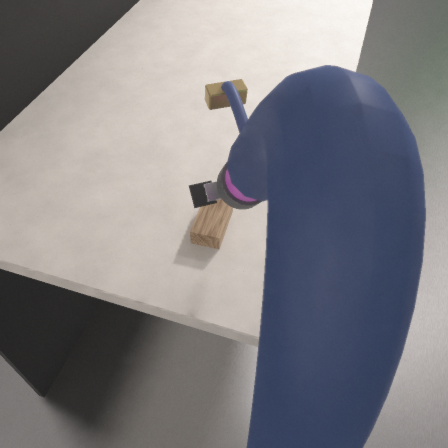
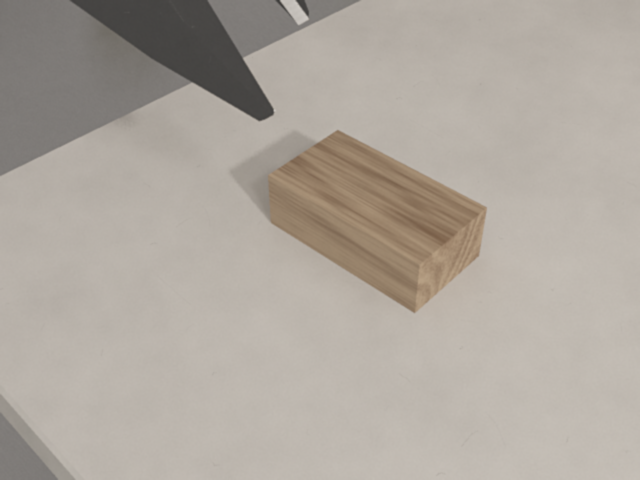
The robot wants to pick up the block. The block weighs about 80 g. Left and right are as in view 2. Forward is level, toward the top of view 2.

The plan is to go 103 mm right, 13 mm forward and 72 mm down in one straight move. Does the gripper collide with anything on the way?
No
